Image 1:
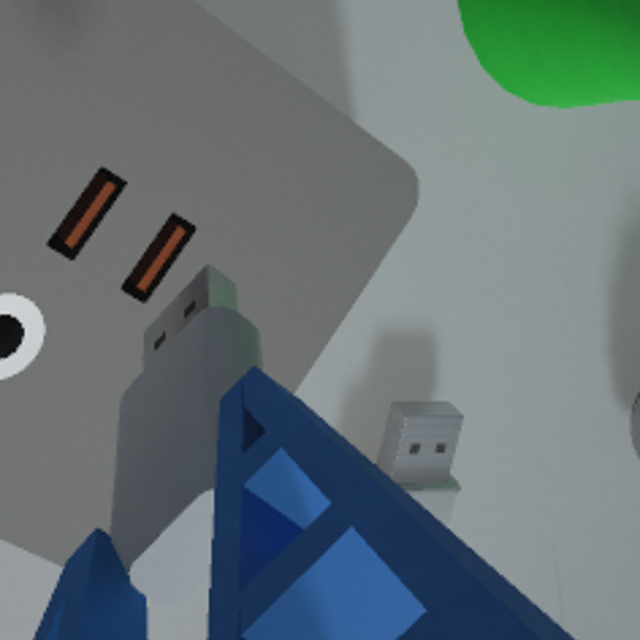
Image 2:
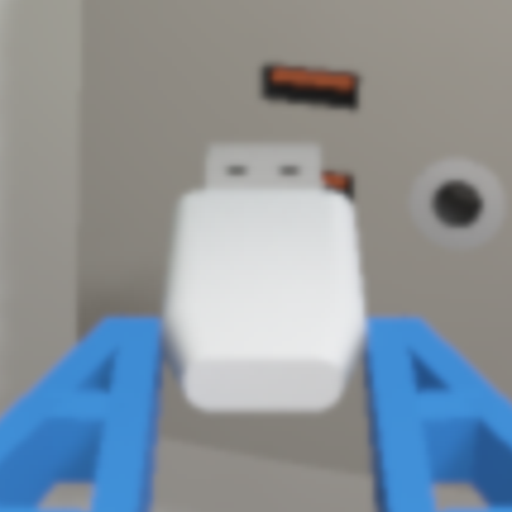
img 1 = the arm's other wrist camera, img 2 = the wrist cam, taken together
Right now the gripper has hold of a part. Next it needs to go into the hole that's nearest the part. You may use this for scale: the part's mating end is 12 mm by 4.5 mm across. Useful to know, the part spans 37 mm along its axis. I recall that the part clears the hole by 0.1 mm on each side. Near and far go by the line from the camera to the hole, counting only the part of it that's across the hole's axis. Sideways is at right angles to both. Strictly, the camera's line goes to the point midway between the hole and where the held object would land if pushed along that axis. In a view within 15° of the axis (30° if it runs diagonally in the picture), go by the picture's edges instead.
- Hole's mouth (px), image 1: [158, 258]
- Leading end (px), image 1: [189, 307]
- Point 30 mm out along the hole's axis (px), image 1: [260, 372]
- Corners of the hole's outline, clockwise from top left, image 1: [172, 211], [198, 227], [145, 304], [119, 289]
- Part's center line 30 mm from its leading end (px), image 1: [192, 489]
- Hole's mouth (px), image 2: [309, 86]
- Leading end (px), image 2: [263, 160]
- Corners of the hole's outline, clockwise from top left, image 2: [262, 62], [360, 73], [358, 111], [260, 99]
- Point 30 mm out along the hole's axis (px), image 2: [227, 152]
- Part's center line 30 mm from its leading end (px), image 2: [263, 333]
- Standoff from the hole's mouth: 18 mm
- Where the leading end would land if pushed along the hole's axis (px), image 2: [309, 120]
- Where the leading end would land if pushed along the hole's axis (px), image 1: [135, 244]

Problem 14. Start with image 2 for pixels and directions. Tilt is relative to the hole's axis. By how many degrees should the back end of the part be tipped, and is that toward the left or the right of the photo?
17°, toward the left.

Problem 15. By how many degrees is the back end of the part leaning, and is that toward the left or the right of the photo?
17°, toward the right.

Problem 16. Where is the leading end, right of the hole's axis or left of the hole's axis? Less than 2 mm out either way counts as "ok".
ok

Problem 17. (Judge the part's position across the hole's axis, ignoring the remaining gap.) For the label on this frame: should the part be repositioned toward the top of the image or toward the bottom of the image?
Top

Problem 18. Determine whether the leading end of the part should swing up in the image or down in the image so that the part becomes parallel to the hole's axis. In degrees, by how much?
Down, 15 degrees

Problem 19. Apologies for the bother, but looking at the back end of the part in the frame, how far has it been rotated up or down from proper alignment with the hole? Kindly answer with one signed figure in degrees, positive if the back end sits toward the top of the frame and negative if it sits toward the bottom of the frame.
-15°
